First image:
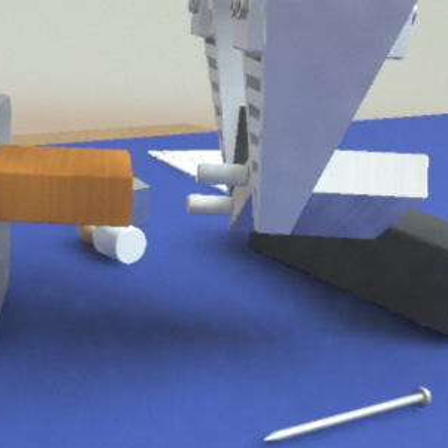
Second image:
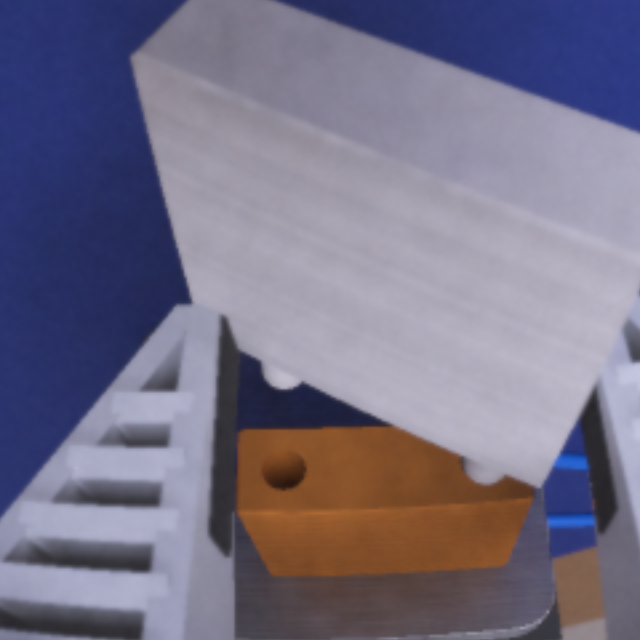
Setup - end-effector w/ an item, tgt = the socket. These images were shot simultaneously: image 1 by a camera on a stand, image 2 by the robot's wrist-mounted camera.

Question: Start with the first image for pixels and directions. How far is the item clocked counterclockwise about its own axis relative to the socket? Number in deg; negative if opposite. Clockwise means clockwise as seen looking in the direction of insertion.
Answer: -29.5
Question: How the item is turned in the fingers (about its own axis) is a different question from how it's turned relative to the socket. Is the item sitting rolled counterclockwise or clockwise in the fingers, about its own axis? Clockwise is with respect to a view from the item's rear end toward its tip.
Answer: clockwise
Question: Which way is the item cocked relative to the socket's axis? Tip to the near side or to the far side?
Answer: far side
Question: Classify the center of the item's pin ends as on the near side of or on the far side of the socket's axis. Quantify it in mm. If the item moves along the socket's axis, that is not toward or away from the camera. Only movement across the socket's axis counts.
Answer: near side, 0.2 mm
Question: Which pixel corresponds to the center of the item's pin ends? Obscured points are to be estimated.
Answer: (191, 189)
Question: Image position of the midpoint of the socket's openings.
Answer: (129, 186)
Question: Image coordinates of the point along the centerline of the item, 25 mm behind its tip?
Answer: (284, 194)
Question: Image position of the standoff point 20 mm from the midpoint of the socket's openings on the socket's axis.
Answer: (202, 190)
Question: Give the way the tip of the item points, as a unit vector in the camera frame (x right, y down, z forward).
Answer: [-1.00, -0.06, 0.04]
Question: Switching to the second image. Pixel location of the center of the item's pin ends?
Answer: (382, 418)
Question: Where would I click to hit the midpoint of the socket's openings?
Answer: (383, 466)
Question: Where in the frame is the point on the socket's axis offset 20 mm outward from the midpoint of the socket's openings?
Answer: (380, 408)
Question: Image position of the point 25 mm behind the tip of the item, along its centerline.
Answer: (388, 317)
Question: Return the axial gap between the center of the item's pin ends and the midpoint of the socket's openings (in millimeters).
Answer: 16.9 mm
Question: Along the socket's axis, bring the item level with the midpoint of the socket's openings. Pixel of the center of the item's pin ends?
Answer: (384, 466)
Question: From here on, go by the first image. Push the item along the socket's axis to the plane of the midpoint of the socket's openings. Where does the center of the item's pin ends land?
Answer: (129, 186)
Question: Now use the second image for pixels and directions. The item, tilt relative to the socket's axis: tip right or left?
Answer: left
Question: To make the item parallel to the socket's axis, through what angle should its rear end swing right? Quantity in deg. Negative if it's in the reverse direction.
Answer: -2.5
